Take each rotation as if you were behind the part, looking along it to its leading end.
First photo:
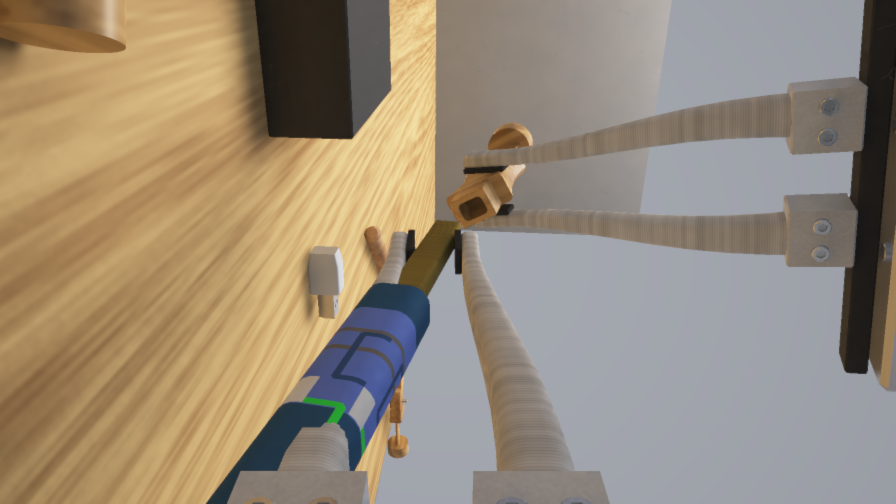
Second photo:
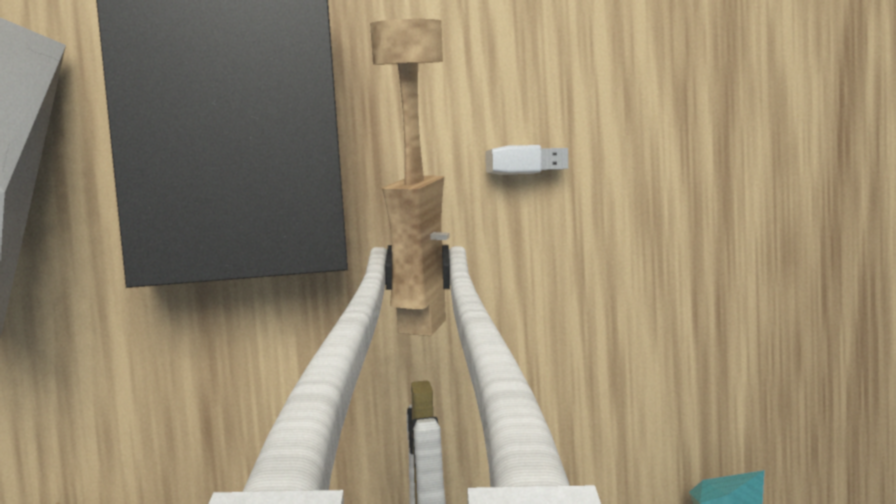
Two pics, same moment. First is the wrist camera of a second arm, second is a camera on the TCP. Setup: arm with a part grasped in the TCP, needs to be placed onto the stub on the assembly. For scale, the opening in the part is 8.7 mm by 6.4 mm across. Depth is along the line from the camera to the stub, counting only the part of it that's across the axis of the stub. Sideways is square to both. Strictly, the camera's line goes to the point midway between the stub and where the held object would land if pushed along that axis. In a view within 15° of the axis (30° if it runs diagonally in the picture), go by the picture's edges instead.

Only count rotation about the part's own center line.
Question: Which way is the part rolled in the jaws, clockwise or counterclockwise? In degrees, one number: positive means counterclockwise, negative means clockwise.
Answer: -21
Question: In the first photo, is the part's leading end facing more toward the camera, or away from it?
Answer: toward
